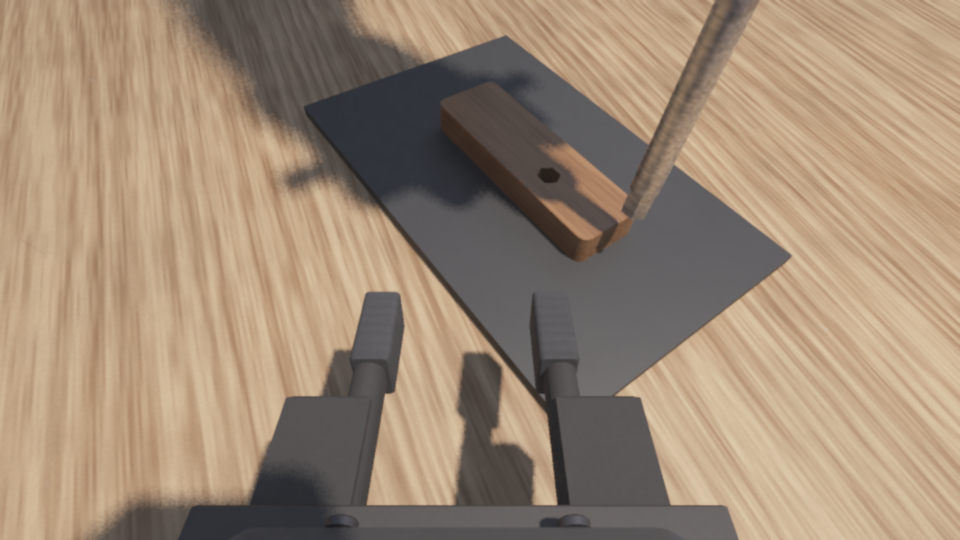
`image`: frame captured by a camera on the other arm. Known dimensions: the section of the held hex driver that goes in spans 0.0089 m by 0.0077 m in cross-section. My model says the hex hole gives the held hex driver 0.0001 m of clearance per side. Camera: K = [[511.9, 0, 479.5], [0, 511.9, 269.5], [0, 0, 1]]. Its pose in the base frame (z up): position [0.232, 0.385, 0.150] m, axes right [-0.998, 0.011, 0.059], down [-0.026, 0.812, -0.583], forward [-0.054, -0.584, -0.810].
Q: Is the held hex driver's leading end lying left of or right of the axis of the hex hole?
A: right

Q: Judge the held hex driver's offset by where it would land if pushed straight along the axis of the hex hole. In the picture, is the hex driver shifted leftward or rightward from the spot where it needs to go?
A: It's shifted rightward.

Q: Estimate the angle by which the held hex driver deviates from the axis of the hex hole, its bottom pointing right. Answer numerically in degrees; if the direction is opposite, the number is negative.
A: -2

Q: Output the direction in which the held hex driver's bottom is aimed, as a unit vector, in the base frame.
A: [0.04, 0.03, -1.00]

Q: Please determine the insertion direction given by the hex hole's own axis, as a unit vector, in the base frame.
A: [0.00, 0.00, -1.00]

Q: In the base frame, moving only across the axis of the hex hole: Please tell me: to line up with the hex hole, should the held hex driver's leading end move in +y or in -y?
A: -y

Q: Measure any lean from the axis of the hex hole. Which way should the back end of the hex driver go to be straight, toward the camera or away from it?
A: Toward the camera, by 2°.

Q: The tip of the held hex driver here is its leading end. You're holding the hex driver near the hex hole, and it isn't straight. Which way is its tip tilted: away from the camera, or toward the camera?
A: toward

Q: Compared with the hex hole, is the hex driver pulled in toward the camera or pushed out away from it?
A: Pulled in

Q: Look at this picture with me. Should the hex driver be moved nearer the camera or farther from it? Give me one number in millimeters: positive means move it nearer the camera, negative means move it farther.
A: -18 mm

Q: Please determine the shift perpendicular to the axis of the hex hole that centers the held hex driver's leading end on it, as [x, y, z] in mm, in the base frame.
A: [23.3, -27.9, 0.0]
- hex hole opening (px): (548, 175)
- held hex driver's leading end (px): (633, 211)
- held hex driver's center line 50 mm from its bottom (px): (701, 72)
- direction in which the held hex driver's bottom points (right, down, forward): [-0.10, 0.60, 0.79]
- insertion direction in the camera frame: [-0.06, 0.58, 0.81]
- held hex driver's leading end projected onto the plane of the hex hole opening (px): (623, 234)
